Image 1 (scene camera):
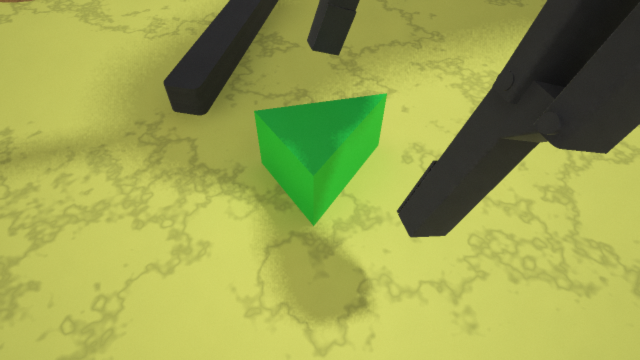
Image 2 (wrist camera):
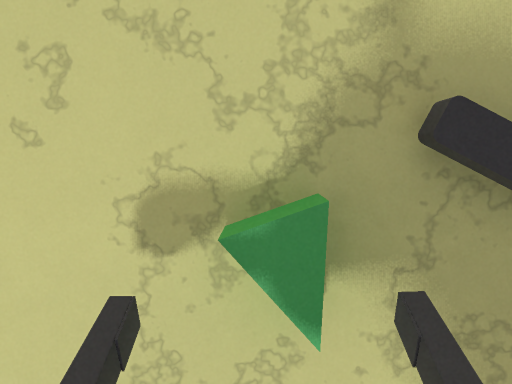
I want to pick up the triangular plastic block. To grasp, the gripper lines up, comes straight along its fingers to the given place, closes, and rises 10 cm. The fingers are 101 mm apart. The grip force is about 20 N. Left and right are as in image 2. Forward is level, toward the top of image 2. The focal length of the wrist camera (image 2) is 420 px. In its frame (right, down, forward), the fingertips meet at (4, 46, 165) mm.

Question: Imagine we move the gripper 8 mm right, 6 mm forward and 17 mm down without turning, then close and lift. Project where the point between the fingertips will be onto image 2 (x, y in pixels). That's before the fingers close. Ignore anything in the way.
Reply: (284, 280)

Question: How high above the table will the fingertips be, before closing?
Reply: 25 mm

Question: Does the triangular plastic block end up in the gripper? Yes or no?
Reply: Yes
